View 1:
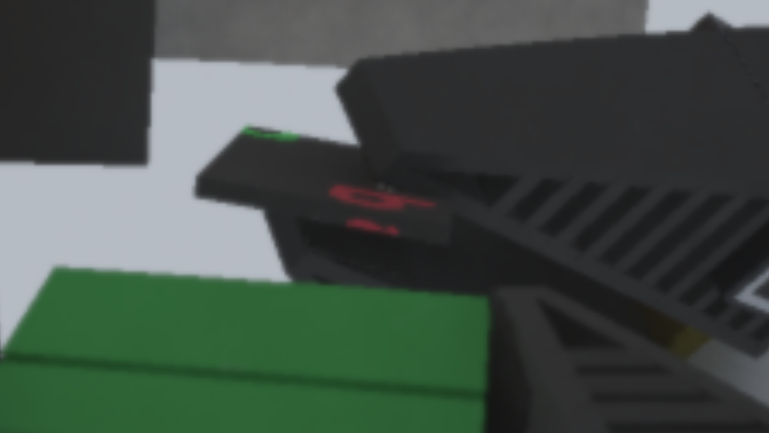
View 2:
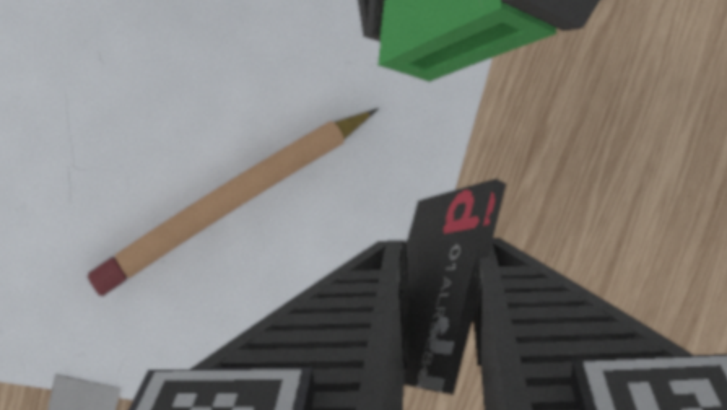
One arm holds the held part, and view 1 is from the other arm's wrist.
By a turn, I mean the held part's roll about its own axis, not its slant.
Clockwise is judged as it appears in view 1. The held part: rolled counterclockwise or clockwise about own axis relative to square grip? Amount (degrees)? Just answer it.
31.3° counterclockwise
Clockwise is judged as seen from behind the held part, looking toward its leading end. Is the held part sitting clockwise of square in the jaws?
yes
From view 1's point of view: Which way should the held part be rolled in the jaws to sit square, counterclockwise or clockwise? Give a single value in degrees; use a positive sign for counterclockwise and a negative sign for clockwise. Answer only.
-31.3
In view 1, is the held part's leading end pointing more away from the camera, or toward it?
toward
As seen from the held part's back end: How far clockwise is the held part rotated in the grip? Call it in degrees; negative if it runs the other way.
31.3
